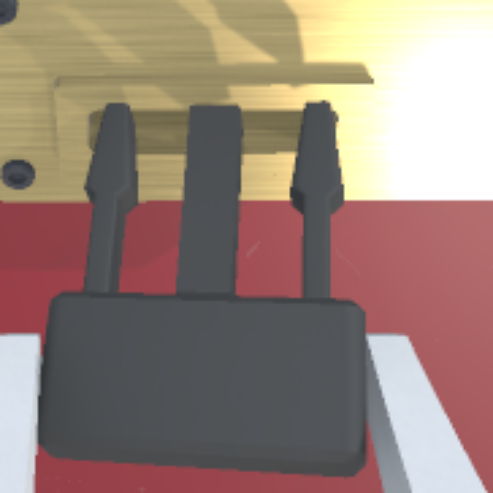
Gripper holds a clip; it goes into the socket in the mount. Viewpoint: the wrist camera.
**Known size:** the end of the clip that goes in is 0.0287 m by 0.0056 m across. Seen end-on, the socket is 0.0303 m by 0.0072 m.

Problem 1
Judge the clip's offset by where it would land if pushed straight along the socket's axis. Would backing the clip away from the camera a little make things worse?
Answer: No
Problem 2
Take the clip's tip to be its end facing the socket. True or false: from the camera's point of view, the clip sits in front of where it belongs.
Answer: True
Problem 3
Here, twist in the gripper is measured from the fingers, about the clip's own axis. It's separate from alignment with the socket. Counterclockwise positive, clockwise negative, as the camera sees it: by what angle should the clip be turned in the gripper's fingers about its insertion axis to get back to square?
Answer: -10°
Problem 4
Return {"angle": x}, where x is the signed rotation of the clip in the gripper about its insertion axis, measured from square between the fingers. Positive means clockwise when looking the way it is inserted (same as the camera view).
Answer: {"angle": -10}
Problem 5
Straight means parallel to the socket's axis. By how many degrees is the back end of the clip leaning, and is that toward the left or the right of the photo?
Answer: 8°, toward the left.
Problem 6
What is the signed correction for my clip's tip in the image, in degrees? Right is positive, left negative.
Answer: -8°
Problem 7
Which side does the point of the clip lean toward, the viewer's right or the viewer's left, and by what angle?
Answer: The viewer's right, 8°
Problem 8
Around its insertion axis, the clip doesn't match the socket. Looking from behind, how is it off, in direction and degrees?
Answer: Counter-clockwise by 9°
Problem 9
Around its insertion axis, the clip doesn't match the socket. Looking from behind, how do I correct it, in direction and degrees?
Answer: Clockwise by 9°
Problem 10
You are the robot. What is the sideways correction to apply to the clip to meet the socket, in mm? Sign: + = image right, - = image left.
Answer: -1 mm
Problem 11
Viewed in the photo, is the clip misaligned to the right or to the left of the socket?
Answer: Right
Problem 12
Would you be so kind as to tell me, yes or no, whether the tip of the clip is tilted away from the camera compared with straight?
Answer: No
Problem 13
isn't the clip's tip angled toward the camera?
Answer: yes
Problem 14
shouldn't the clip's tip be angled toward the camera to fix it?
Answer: no
